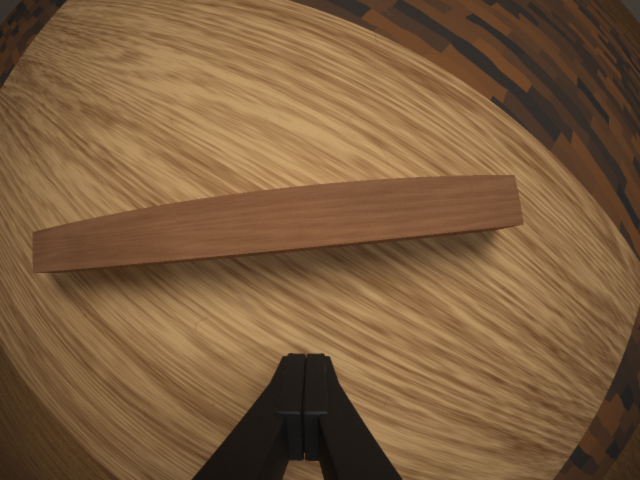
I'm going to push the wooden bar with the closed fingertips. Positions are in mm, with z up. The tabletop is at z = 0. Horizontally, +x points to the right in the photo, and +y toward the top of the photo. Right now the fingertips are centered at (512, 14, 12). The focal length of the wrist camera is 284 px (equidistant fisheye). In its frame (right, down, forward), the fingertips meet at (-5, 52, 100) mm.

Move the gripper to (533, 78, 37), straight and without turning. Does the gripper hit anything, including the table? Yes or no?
No

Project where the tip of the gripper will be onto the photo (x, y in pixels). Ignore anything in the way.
(375, 190)

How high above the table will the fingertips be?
37 mm
